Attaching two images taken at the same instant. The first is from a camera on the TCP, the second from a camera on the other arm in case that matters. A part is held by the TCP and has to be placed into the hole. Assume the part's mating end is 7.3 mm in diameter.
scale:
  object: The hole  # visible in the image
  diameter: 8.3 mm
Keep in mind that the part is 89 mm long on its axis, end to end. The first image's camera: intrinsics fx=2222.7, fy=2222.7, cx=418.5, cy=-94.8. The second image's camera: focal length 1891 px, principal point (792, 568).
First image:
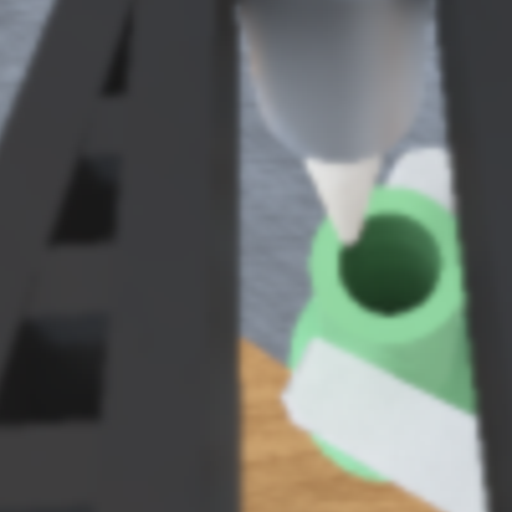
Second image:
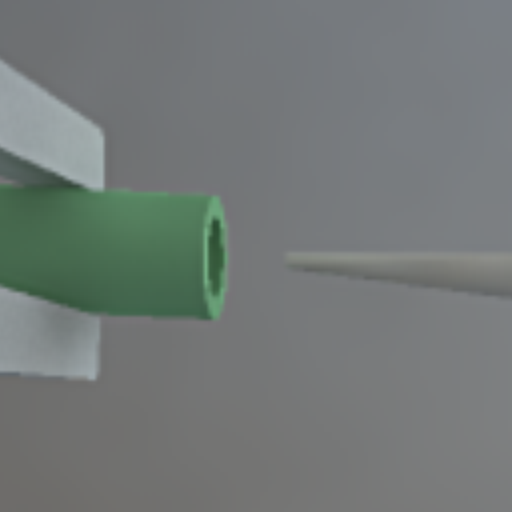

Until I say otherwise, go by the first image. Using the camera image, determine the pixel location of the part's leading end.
(348, 234)
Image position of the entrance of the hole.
(389, 263)
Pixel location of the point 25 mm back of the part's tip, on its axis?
(343, 153)
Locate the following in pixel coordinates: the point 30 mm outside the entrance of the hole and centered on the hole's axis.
(388, 180)
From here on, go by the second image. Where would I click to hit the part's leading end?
(286, 261)
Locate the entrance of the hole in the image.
(215, 258)
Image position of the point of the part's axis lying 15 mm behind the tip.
(433, 271)
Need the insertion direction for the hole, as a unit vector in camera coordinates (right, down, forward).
[-0.99, -0.03, -0.11]
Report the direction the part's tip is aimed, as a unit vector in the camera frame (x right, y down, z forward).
[-0.99, -0.05, -0.11]
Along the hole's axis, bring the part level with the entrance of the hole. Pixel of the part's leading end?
(221, 258)
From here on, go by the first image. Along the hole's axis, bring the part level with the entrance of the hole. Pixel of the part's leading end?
(350, 250)
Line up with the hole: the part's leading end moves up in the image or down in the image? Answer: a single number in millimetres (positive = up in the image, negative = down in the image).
-1
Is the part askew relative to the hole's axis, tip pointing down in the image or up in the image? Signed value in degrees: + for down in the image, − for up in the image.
+1
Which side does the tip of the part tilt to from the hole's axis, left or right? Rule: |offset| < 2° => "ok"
ok
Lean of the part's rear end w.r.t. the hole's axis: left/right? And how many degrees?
0°
